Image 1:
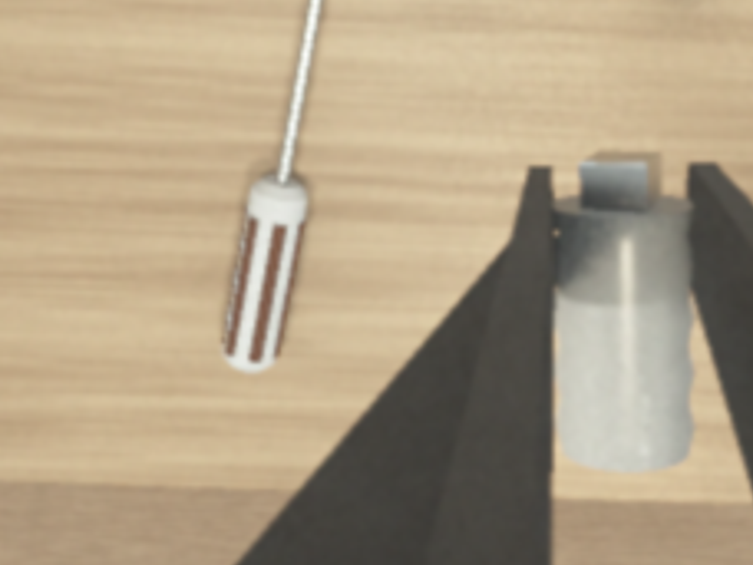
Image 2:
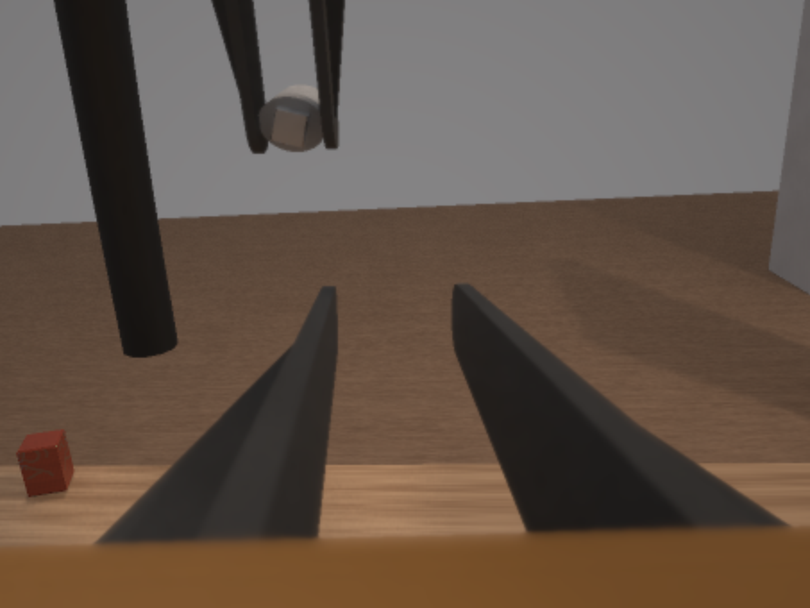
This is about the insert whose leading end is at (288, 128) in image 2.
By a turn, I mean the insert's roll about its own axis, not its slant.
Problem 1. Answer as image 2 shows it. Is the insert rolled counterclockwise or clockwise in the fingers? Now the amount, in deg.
Clockwise, 17 degrees
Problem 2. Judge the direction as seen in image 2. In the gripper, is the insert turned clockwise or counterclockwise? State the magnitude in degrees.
Clockwise, 17 degrees
